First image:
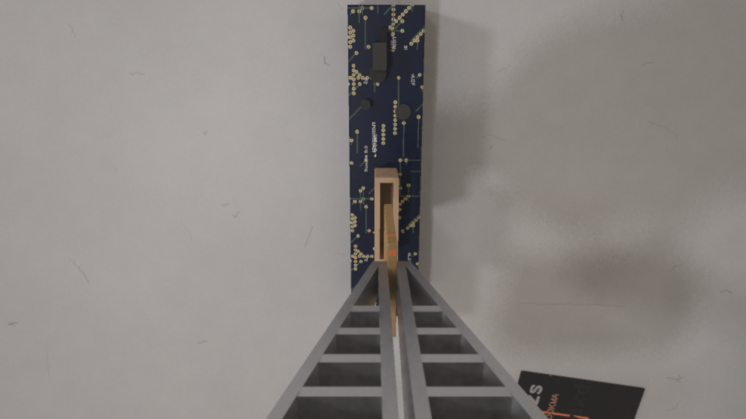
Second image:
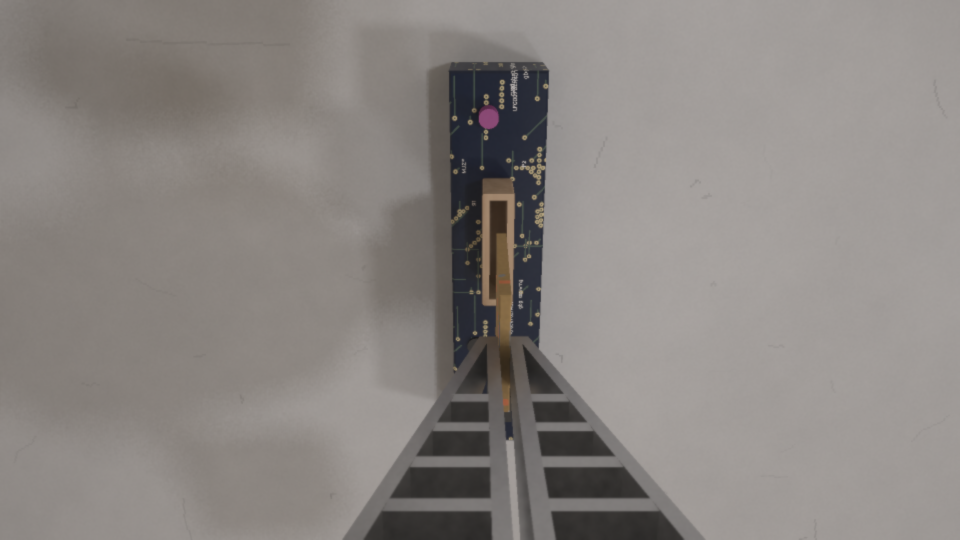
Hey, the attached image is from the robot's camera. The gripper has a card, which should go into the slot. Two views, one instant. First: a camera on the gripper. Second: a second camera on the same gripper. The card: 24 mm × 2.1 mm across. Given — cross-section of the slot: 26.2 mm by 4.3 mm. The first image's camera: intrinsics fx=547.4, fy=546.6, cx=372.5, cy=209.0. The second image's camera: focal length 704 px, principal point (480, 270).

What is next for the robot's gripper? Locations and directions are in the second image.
It's lined up and straight, so slide it straight in.
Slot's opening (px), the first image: (386, 221)
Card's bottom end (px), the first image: (387, 243)
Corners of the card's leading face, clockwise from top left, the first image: (384, 203), (391, 203), (390, 281), (383, 281)
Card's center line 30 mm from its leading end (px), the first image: (391, 288)
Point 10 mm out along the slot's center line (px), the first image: (387, 232)
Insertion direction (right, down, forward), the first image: [0.00, -0.29, 0.96]
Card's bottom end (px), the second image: (500, 284)
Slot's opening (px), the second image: (498, 251)
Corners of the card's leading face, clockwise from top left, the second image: (496, 233), (506, 233), (504, 332), (495, 332)
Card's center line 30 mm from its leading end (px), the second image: (504, 350)
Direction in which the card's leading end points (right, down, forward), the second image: [0.01, -0.38, 0.92]
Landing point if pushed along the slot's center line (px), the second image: (498, 251)
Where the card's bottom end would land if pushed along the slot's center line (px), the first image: (386, 221)
